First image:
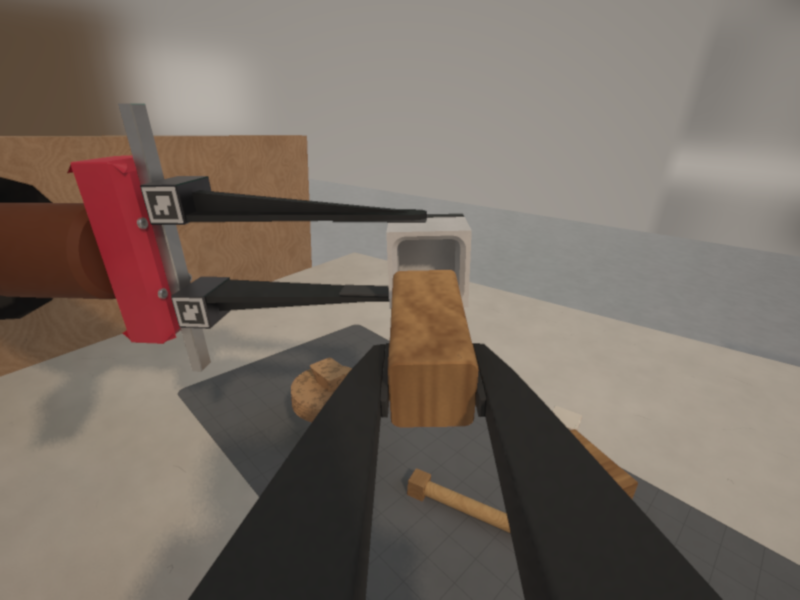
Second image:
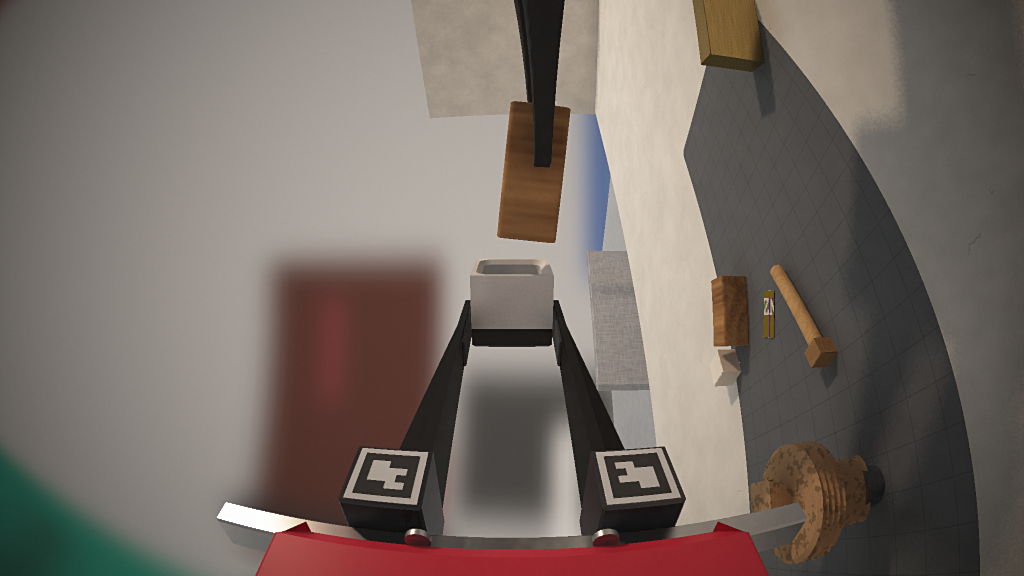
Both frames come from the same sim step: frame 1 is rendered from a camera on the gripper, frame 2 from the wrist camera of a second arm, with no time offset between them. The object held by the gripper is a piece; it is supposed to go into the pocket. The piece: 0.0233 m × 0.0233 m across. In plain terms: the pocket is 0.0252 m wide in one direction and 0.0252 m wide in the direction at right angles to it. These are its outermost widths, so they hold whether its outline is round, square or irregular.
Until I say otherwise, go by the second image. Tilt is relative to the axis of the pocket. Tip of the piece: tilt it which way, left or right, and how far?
6° to the right

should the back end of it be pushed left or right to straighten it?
left

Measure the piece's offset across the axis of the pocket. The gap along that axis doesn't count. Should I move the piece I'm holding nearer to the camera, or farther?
I should move it farther.

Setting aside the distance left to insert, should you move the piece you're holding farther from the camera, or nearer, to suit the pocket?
Farther

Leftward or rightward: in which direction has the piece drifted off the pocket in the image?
Rightward

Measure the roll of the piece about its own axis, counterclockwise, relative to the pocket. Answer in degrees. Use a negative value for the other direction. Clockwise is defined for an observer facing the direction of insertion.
0

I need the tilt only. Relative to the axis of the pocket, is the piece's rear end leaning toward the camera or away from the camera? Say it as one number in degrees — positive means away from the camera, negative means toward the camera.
1

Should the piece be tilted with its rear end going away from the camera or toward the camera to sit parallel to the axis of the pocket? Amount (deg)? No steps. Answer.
1° toward
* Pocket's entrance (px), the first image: [428, 271]
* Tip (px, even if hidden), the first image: [424, 297]
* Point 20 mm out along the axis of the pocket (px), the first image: [431, 290]
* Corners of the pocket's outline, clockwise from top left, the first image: [396, 241], [461, 240], [459, 299], [398, 300]
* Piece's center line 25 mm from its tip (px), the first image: [427, 335]
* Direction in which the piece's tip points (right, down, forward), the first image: [0.01, -0.50, 0.86]
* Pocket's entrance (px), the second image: [511, 266]
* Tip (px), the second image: [525, 236]
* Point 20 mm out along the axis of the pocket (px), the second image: [511, 219]
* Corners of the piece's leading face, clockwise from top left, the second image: [499, 230], [549, 235], [554, 243], [497, 237]
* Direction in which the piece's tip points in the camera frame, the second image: [-0.10, 0.96, 0.25]
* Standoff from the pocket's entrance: 13.2 mm
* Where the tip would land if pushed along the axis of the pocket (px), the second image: [525, 267]
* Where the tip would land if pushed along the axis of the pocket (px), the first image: [423, 284]
